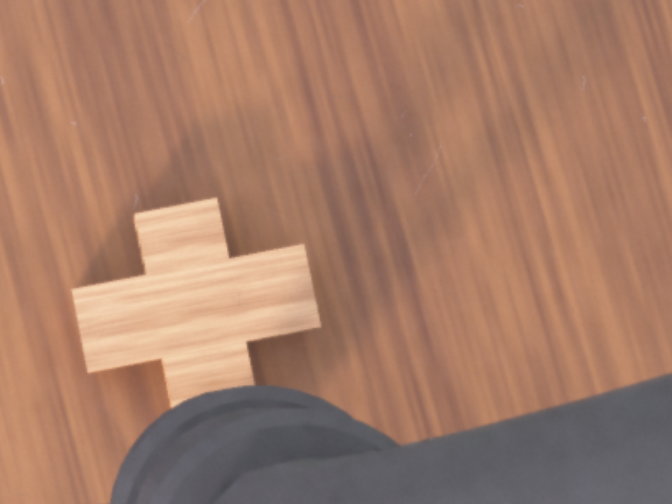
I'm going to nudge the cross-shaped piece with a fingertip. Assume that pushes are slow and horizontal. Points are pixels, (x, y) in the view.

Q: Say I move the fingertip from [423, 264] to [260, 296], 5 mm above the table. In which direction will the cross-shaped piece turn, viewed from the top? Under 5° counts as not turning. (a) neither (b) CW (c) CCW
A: a
